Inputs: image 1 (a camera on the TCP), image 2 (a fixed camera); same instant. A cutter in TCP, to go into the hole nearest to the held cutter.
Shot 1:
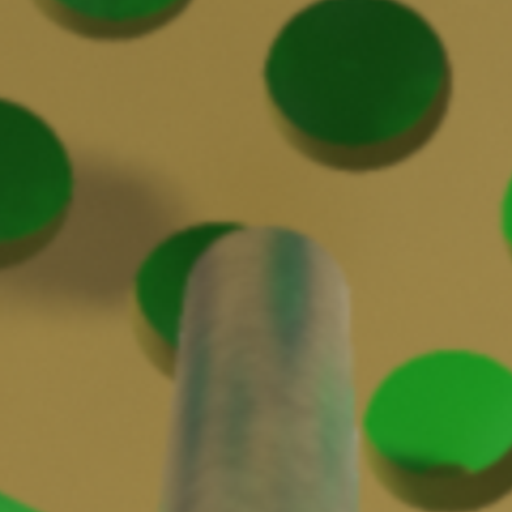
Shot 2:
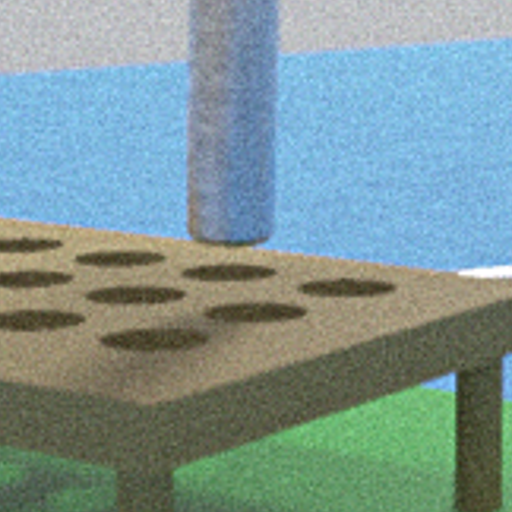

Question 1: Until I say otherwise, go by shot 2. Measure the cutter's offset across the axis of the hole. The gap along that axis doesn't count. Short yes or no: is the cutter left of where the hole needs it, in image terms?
Yes

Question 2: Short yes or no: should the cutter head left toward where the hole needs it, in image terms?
No

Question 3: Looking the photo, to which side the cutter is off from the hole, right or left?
Left

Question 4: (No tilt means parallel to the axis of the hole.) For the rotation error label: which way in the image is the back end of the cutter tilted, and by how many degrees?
Right, 1.6°

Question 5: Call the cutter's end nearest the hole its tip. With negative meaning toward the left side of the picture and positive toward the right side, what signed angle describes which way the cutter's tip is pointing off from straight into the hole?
-1.6°

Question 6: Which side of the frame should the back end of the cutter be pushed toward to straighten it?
Left

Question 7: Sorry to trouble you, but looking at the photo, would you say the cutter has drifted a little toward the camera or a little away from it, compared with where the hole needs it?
away

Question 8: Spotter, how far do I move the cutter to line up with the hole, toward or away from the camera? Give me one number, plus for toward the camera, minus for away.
+2.9 mm
